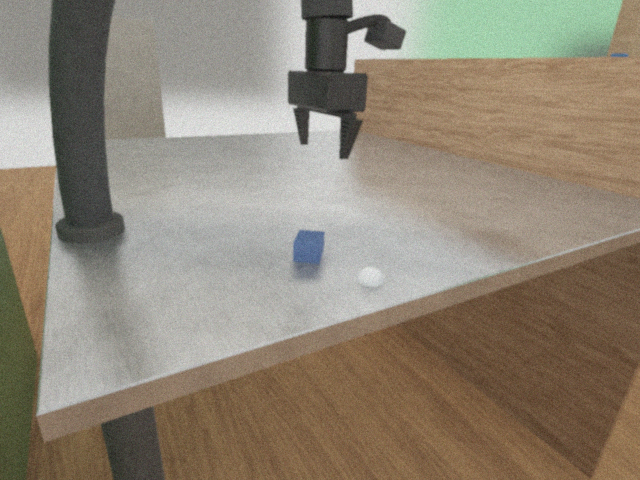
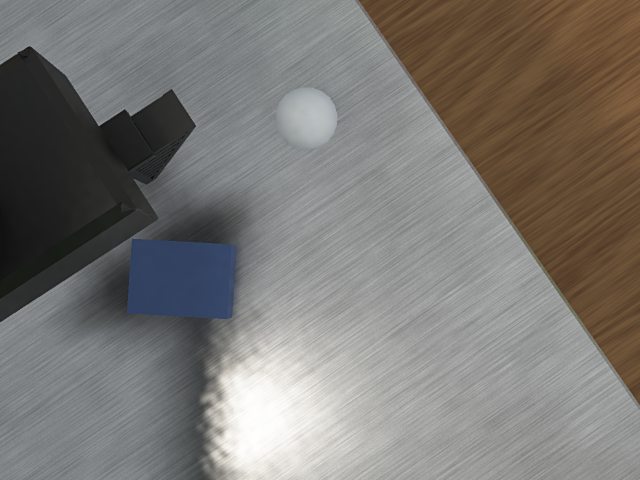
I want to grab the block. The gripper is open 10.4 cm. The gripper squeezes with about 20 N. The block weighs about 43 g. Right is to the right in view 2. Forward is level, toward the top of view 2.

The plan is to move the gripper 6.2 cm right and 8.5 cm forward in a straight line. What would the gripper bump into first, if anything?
Nothing
